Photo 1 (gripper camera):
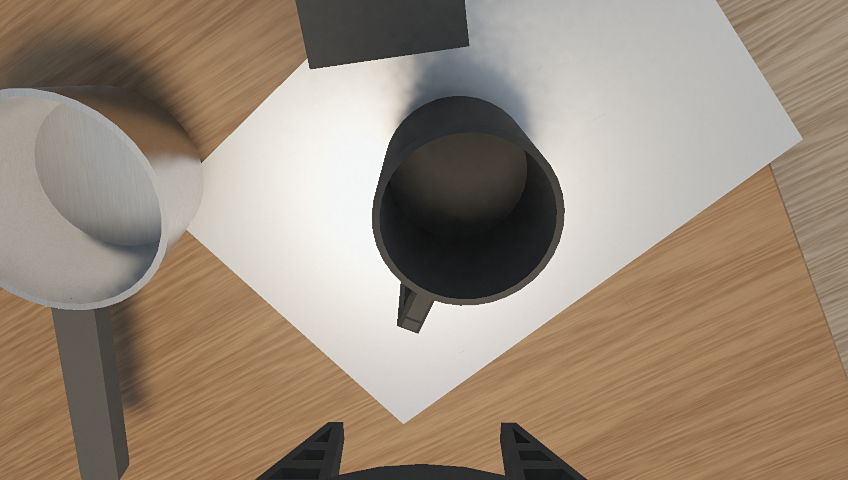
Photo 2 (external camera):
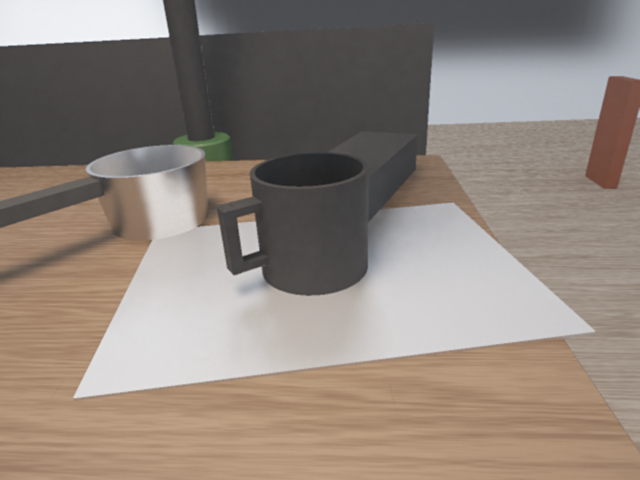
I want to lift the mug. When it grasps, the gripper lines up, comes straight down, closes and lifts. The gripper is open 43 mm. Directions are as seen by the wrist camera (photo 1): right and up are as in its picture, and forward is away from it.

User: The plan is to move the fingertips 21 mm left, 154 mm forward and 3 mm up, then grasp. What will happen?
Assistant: The fingers miss it, and close on air.

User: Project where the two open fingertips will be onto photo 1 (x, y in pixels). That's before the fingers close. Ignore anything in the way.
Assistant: (345, 329) and (424, 330)

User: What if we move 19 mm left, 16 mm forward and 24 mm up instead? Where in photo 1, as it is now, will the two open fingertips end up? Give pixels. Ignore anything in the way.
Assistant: (288, 333) and (431, 334)

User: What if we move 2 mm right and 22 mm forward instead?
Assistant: (361, 406) and (498, 407)

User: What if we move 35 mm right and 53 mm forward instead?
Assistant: (458, 381) and (574, 382)

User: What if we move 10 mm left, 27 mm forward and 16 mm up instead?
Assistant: (324, 352) and (458, 352)

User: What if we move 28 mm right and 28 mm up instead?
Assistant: (447, 328) and (603, 329)

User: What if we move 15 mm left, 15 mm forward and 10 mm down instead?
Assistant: (300, 445) and (443, 446)

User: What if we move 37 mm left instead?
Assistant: (209, 430) and (366, 431)

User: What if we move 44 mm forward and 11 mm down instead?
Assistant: (361, 419) and (483, 420)
